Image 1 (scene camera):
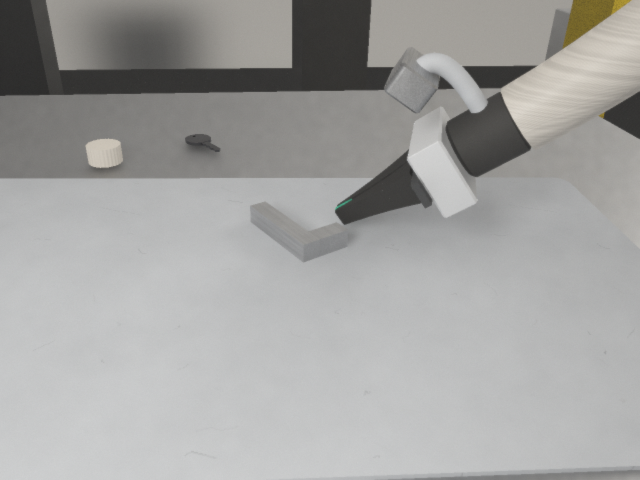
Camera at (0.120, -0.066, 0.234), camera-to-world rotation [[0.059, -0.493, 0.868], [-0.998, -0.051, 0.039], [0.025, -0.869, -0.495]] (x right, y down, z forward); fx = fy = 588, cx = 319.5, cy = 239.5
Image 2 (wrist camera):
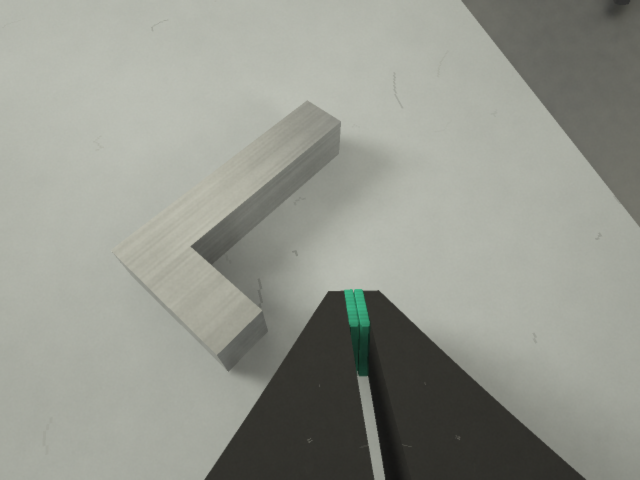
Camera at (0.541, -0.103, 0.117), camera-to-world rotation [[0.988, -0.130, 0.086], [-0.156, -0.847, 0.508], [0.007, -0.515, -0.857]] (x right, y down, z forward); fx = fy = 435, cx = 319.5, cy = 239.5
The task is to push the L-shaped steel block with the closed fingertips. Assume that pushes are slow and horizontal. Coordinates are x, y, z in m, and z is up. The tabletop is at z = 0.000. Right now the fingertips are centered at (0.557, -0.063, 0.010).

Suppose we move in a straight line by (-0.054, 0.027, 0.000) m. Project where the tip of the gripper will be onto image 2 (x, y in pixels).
(146, 252)

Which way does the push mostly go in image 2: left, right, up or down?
left

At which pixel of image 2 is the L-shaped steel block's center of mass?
(233, 221)

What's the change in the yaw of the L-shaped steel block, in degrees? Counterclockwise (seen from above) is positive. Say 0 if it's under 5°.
-48

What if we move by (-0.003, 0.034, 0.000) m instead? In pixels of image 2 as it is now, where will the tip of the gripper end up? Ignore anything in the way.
(320, 208)

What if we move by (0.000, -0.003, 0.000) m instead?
(355, 324)
